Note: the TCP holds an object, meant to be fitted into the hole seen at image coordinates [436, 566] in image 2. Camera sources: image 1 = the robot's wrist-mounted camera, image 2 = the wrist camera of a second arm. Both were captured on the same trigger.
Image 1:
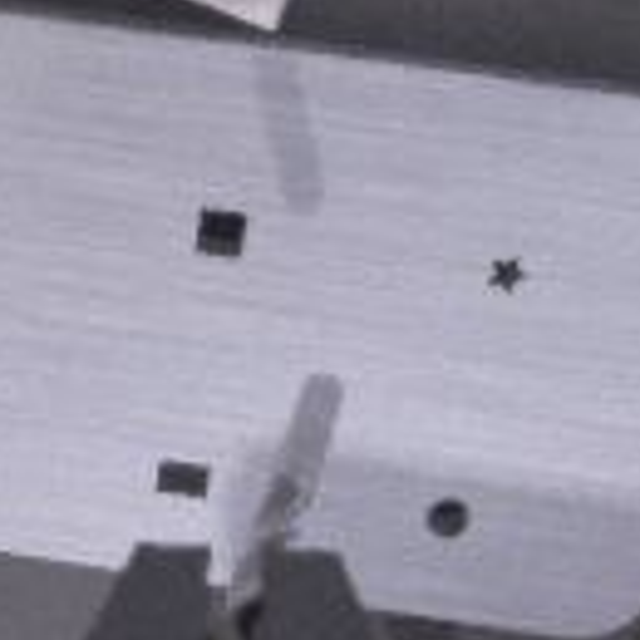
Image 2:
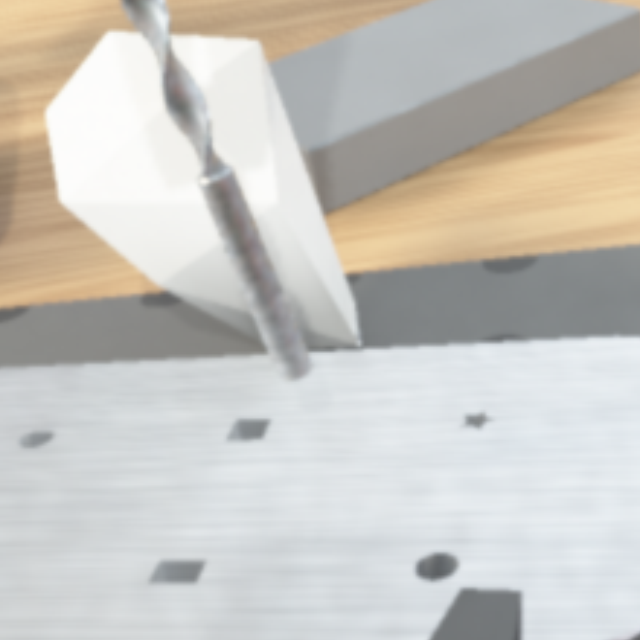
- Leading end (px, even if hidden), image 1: (323, 390)
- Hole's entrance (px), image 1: (448, 518)
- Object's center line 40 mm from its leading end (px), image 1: (255, 587)
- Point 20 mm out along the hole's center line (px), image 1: (464, 614)
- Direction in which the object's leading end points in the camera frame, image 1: [0.25, -0.43, 0.87]
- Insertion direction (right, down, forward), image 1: [0.11, -0.45, 0.88]
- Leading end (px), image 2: (297, 374)
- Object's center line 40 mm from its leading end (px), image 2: (149, 16)
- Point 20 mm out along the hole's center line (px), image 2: (404, 402)
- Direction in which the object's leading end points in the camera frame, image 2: [0.28, 0.77, 0.57]
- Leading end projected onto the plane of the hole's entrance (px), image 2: (322, 471)
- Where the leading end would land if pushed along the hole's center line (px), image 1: (321, 339)
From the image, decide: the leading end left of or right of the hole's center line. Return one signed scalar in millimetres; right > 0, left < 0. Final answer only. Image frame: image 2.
-10.0
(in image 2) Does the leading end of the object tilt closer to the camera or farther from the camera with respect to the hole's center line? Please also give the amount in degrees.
Closer, 3°
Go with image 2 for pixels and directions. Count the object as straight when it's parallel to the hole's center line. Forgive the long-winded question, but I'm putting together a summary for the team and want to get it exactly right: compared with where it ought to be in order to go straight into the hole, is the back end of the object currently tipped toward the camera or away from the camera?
Away
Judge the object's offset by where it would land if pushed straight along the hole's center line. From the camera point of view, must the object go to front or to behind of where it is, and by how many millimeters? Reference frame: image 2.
To front, 22.8 mm
